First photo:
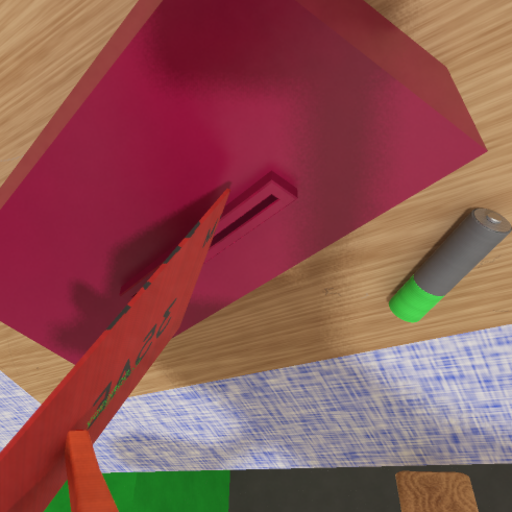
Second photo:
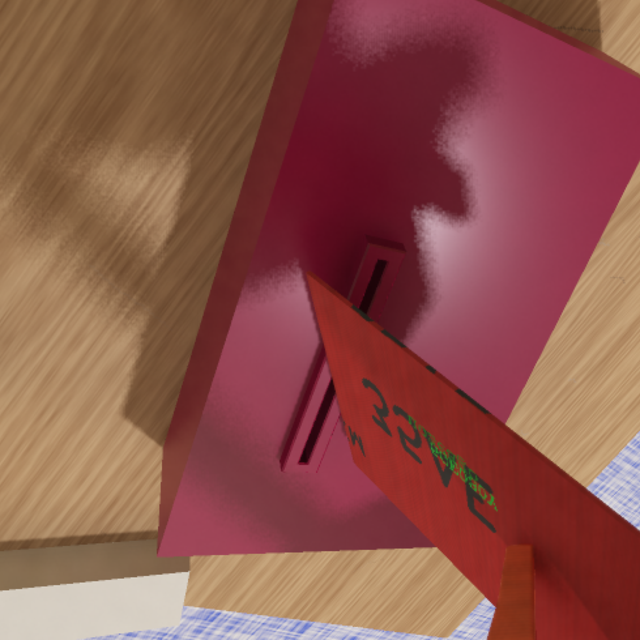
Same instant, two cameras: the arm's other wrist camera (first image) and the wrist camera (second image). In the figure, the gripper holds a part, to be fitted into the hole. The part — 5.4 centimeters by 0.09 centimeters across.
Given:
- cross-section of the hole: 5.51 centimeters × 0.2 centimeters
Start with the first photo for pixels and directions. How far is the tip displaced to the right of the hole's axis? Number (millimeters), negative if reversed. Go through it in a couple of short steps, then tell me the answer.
Tip at [200, 265], hole at [195, 254]
Gap along the axis ≈ 3.0 mm
Pushed straight in, it lands at [201, 258]
Its miss has a component of 6.1 px to the right
Scale that way ≈ 3.82 px/mm
Offset = 6.1 / 3.82 = 1.6 mm
So: 1.6

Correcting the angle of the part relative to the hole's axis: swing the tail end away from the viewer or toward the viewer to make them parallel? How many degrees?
Away, 5°

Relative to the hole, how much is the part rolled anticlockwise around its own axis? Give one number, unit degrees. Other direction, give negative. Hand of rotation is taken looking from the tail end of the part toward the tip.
28

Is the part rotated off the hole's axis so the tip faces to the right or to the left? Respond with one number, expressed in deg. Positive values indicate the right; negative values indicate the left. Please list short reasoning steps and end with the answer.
Tip at [200, 265]
50 mm back along its center line: [98, 395]
If it were straight, that would be at [182, 438]
The difference has a component of 88.2 px to the left
At about 4.84 px/mm, that's 88.2 / 4.84 = 18.2 mm
Its tail end leans asin(18.2 / 50) = 21° that way, so its tip points to the right
So: 21

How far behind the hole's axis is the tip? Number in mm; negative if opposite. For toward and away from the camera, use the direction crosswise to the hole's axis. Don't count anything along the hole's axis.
1.1

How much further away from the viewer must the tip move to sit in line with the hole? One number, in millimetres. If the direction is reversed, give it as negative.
-1.1
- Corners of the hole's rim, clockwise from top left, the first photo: [133, 296], [270, 196], [276, 200], [138, 299]
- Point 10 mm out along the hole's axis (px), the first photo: [192, 281]
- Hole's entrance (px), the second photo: [340, 368]
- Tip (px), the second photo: [333, 376]
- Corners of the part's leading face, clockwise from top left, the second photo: [306, 278], [311, 276], [355, 456], [352, 458]
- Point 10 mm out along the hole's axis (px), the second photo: [348, 397]
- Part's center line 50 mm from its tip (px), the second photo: [485, 515]
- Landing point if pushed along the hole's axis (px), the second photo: [331, 367]

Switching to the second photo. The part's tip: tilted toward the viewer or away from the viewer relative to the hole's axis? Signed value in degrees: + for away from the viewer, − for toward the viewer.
-1

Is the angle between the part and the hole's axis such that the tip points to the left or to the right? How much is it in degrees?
Left, 22°

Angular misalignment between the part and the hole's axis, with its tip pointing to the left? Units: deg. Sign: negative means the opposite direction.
22

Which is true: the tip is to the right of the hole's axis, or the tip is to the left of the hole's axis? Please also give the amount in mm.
Left, 1.7 mm
